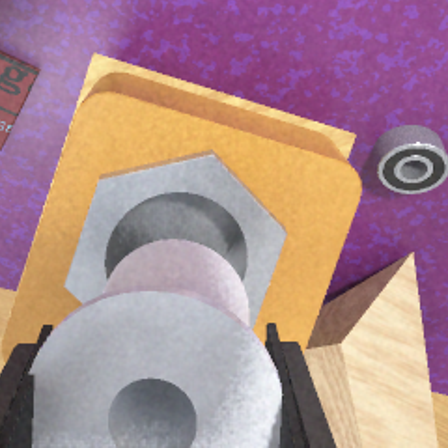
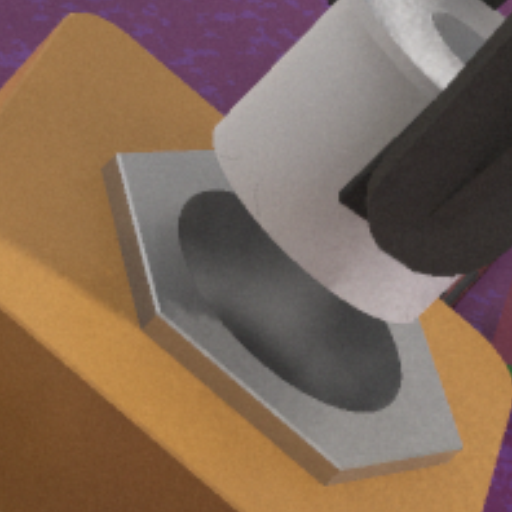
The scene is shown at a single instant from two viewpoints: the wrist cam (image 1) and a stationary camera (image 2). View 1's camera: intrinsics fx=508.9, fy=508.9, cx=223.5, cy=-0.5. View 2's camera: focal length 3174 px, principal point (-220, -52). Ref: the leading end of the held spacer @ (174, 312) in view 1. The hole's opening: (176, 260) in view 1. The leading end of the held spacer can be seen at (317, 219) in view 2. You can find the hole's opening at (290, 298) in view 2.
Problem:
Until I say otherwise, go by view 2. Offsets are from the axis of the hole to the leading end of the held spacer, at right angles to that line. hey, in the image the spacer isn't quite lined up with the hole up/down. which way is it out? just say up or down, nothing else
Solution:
up
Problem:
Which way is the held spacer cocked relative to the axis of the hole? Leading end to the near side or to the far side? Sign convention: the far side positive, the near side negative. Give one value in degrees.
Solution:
-7.1
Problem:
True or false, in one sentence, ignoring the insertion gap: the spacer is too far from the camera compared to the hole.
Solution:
False, it is not too far from the camera.
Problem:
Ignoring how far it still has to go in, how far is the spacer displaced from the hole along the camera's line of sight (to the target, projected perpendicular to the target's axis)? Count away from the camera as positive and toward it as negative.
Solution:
-2.4 mm
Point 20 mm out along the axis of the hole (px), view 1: (175, 311)
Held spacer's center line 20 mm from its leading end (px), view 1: (162, 372)
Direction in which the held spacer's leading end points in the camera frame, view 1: [0.04, -0.03, 1.00]
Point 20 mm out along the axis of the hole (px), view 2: (383, 206)
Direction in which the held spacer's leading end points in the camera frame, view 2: [-0.61, 0.70, 0.37]
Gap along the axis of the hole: 12.8 mm
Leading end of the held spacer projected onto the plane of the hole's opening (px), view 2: (258, 278)
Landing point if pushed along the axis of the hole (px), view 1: (176, 279)
